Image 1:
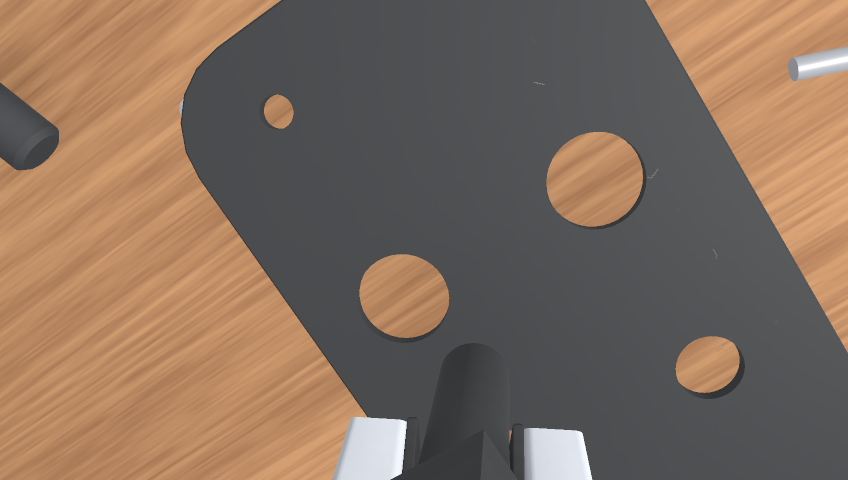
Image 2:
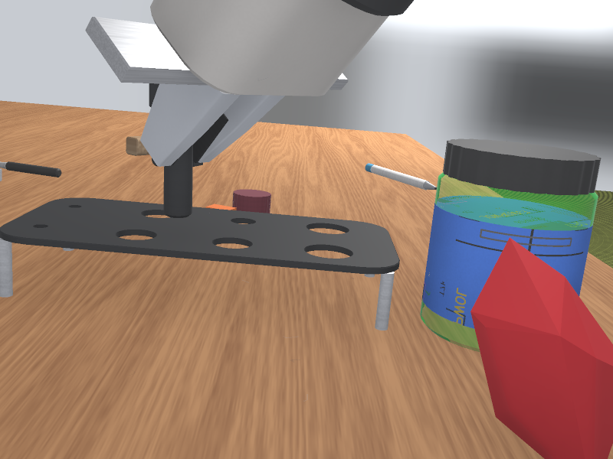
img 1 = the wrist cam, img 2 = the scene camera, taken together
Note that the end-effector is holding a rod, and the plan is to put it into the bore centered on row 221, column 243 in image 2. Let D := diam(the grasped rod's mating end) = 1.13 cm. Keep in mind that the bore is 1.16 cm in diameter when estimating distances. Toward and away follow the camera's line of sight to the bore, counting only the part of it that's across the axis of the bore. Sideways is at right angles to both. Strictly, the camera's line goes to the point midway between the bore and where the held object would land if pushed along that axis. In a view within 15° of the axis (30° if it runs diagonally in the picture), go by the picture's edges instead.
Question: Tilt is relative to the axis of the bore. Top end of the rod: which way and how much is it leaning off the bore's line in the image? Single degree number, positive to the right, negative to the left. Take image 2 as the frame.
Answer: -2°
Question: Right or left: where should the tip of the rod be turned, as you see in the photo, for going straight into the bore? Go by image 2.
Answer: left
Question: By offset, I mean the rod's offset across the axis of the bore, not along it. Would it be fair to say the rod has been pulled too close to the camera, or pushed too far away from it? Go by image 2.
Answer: pulled
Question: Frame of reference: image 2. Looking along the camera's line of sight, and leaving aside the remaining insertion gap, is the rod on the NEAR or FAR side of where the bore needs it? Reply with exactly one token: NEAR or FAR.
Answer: NEAR
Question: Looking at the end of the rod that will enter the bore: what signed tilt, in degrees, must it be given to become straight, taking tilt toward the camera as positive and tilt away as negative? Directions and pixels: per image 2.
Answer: 2°
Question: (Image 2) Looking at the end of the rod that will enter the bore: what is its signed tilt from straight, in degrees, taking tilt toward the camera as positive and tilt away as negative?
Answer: -2°
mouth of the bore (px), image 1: (710, 368)
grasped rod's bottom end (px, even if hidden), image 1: (474, 372)
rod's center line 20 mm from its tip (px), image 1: (468, 430)
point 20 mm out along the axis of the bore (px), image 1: (754, 422)
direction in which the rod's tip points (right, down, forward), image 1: [0.12, -0.21, 0.97]
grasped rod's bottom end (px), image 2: (177, 215)
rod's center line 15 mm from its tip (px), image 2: (178, 178)
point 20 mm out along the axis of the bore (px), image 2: (246, 177)
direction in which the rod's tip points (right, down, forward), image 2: [-0.06, 0.96, 0.26]
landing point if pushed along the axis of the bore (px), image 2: (177, 234)
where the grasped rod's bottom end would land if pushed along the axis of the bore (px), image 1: (475, 354)
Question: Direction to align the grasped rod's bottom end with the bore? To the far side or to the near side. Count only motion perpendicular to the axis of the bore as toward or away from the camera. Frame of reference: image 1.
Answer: far side
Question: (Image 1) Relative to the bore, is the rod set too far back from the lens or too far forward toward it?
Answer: Too far forward toward the lens, 17 mm.
